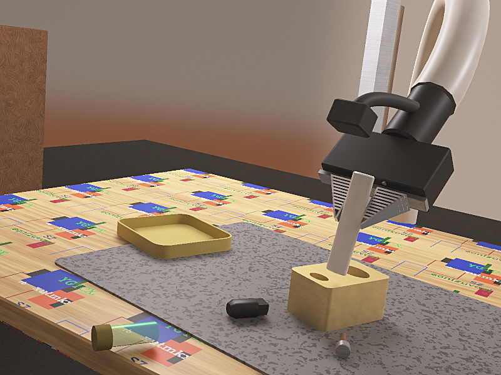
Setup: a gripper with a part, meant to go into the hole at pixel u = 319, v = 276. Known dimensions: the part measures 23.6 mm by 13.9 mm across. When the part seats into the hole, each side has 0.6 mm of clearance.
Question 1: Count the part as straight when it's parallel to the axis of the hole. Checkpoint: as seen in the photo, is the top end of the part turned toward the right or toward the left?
right

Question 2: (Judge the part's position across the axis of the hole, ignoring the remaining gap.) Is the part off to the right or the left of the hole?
It's off to the right.

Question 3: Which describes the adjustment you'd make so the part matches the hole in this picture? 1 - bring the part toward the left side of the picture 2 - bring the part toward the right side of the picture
1

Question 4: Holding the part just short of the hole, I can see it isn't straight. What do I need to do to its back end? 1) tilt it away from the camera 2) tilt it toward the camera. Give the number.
2

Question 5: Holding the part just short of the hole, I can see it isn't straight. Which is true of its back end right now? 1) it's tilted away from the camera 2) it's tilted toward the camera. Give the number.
1

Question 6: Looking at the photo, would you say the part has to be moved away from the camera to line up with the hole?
Yes

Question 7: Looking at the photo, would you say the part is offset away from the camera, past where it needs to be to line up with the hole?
No

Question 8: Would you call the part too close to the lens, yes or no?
Yes
